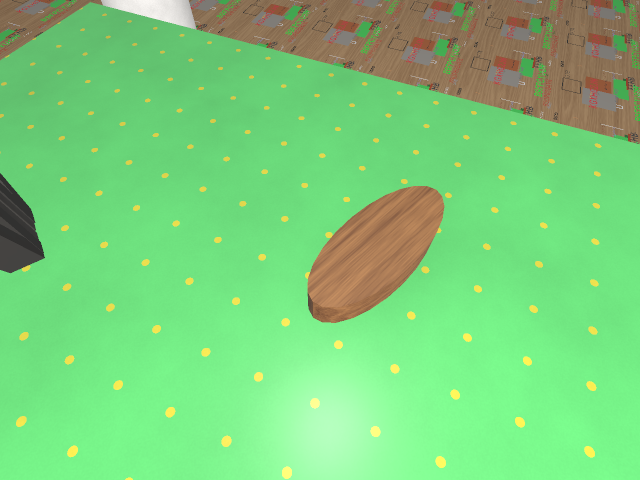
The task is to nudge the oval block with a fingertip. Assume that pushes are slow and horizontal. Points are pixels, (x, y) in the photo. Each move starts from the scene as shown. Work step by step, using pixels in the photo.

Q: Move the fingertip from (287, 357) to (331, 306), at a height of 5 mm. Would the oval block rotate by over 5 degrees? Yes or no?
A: Center of mass: (377, 250)
The line of the push goes through the center of mass.
That leaves almost no lever to turn it.
Answer: No

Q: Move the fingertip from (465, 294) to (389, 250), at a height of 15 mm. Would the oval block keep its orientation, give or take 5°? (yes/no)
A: Center of mass: (377, 250)
The line of the push goes through the center of mass.
That leaves almost no lever to turn it.
Answer: yes
